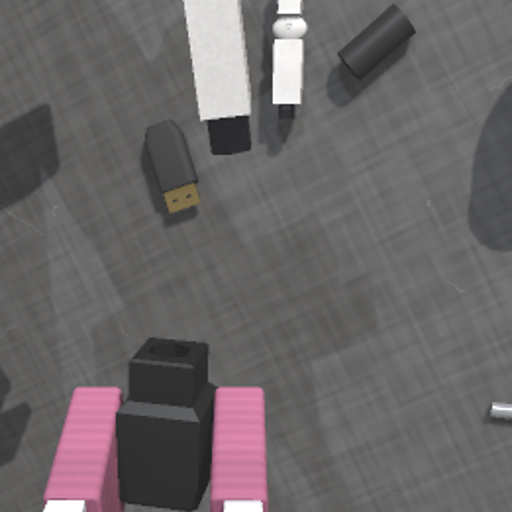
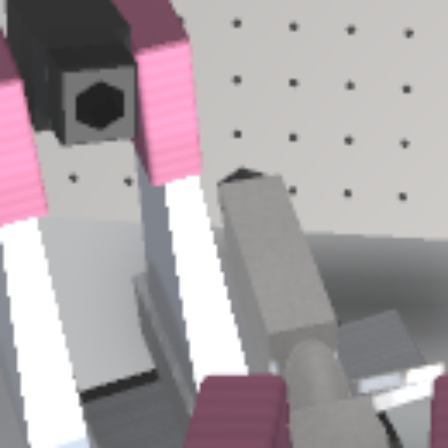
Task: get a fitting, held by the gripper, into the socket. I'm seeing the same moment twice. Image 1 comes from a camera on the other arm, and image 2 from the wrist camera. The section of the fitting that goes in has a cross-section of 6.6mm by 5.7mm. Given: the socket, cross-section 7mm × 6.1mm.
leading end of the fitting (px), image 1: (232, 149)
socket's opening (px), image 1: (169, 350)
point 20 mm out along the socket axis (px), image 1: (172, 220)
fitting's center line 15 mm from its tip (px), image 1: (218, 40)
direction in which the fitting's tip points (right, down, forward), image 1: [0.13, 0.91, 0.40]
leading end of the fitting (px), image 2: (243, 189)
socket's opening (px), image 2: (100, 105)
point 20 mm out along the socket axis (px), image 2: (147, 178)
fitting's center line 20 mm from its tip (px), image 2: (282, 302)
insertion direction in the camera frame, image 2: [-0.45, -0.50, 0.74]
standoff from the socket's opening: 30 mm
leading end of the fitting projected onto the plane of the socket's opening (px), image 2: (161, 80)
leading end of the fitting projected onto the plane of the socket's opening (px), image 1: (224, 349)
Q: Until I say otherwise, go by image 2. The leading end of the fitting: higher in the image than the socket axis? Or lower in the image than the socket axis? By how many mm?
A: higher, 2 mm
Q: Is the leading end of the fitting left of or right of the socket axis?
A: right
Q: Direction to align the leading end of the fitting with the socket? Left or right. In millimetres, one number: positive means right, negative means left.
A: -8
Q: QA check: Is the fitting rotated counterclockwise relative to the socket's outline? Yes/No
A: Yes
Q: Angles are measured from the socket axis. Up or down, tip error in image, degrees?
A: Up 6°
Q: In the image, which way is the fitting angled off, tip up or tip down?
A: Tip up
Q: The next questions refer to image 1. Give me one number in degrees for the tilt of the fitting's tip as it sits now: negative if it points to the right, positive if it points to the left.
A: -10°
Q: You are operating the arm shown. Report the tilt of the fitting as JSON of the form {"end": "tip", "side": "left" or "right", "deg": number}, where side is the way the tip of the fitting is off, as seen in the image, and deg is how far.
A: {"end": "tip", "side": "right", "deg": 10}
